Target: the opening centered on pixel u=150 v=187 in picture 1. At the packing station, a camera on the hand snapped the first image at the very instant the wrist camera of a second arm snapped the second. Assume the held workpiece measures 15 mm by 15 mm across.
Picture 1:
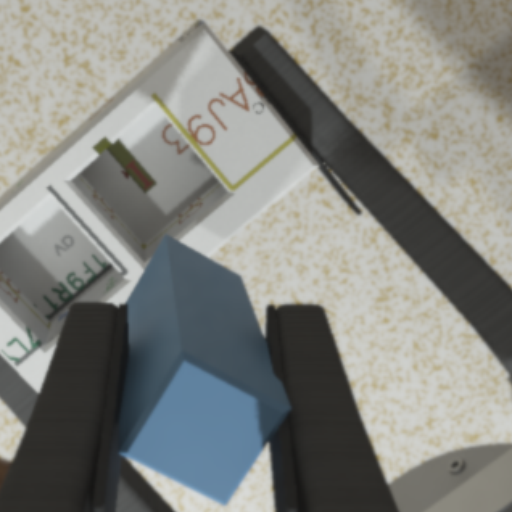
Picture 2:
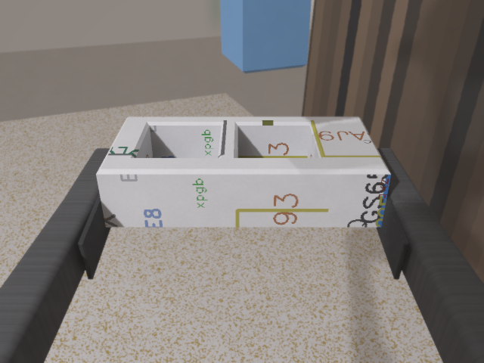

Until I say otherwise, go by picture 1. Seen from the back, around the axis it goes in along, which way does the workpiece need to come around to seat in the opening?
Clockwise
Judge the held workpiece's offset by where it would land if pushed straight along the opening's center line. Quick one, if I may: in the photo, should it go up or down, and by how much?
Up, 13.1 mm
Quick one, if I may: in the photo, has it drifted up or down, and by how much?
Down, 13.1 mm
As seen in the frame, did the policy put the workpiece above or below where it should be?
Below
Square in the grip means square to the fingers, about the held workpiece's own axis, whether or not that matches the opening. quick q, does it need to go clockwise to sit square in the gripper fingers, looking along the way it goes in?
no
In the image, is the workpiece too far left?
No
